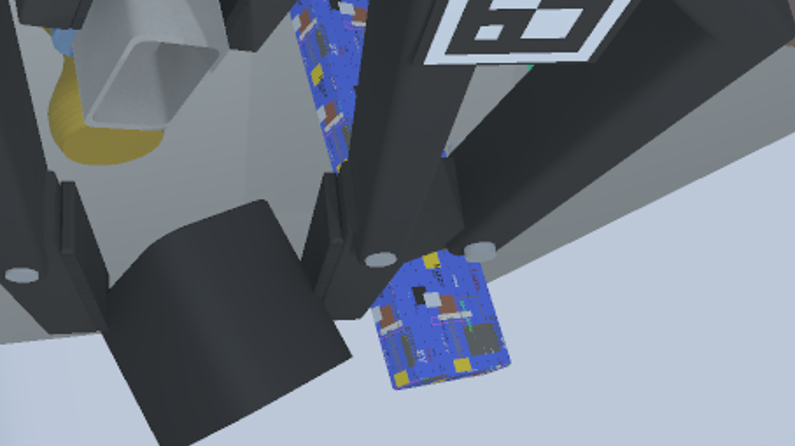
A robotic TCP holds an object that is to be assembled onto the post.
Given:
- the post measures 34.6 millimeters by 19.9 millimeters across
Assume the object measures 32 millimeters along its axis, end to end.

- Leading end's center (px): (174, 258)
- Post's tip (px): (153, 87)
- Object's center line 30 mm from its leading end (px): (249, 399)
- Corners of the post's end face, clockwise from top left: (135, 31), (234, 43), (167, 131), (80, 126)
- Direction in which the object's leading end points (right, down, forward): [-0.48, -0.87, 0.10]
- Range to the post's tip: 17.2 cm
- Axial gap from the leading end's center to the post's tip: 36.2 mm
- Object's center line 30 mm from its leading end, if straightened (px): (203, 414)

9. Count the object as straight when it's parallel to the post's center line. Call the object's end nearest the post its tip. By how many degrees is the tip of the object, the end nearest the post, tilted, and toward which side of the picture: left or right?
17.2° to the left

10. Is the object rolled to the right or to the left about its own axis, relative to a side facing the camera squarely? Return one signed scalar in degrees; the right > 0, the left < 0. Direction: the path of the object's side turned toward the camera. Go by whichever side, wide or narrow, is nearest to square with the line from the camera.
31.2

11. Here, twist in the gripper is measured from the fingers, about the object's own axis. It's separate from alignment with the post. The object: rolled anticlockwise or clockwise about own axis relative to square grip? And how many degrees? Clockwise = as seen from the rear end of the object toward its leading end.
Clockwise, 28.2°

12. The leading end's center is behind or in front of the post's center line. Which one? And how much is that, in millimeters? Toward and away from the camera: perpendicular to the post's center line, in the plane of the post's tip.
Behind, 0.6 mm

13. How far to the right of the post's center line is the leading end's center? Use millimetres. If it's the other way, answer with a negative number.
-2.0

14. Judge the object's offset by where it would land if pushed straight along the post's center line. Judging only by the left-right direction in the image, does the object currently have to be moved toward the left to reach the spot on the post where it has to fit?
No

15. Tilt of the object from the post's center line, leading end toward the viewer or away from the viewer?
Toward
